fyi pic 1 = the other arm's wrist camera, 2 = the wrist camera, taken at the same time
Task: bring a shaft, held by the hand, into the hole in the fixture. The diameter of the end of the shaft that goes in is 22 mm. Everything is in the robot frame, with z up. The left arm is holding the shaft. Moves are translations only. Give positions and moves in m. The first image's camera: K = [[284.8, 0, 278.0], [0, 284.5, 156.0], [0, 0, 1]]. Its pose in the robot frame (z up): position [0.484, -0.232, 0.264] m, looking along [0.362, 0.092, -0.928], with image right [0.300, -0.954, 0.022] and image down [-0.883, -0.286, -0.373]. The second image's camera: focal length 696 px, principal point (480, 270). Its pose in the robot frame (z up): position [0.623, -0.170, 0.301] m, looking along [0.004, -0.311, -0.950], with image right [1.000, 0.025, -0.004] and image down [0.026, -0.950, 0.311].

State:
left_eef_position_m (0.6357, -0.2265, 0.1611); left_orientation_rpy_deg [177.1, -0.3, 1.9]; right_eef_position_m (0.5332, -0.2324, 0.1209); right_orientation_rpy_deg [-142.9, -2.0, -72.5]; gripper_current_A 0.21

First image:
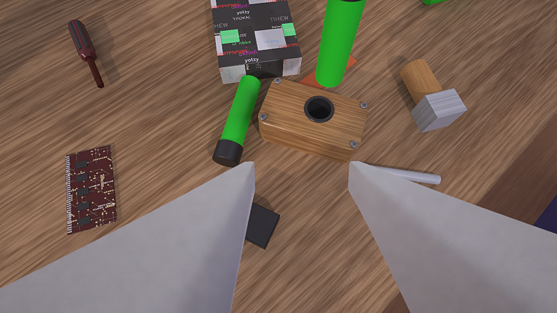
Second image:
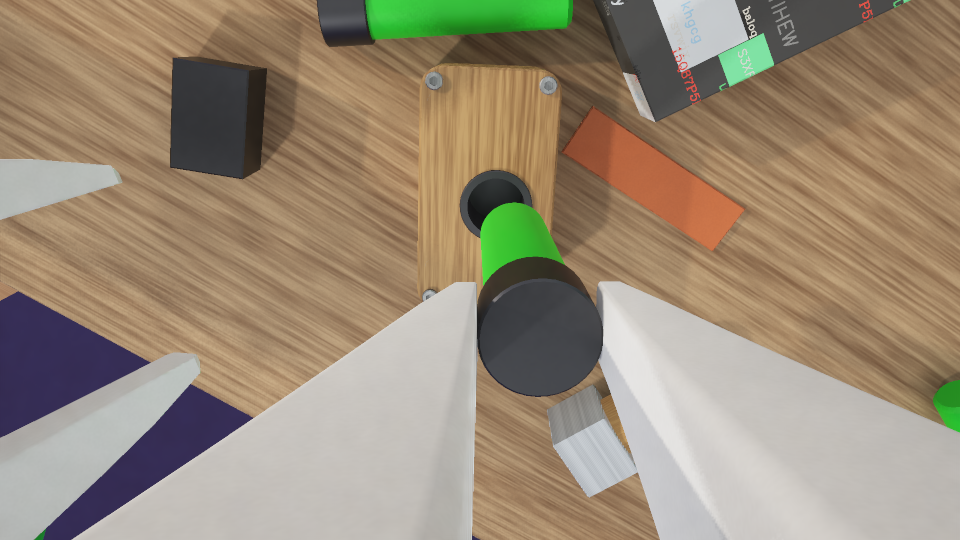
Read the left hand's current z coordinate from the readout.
0.1611 m
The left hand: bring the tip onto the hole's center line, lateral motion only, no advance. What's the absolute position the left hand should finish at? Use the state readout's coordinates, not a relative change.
(0.6306, -0.2264, 0.1611)
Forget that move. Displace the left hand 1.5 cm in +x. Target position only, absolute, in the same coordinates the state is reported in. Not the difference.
(0.6507, -0.2265, 0.1611)
